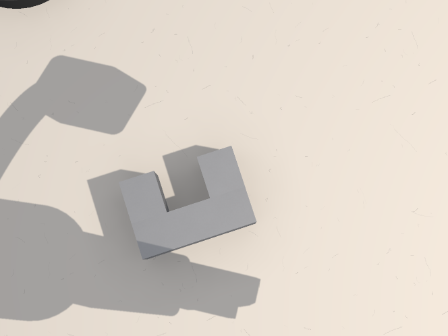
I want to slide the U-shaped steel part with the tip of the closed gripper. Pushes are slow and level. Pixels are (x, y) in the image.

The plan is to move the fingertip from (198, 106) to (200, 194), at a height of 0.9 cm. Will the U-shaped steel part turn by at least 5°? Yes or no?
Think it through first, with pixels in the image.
In the image, it goes mostly down.
The center of mass is at (190, 207).
The push's line passes right of the center of mass.
Pushing down, right of the center of mass, turns it clockwise.
Answer: Yes
